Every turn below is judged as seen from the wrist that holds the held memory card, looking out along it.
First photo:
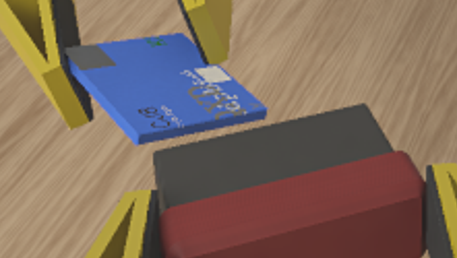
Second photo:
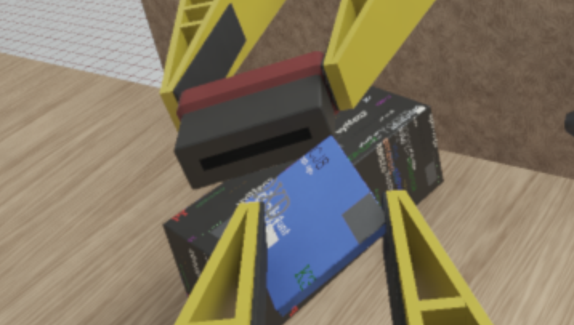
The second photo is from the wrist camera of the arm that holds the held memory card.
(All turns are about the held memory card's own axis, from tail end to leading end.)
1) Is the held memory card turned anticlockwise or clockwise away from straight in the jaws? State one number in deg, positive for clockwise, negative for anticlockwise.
-30
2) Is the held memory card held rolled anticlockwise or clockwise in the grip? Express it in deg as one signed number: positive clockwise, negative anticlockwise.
-30
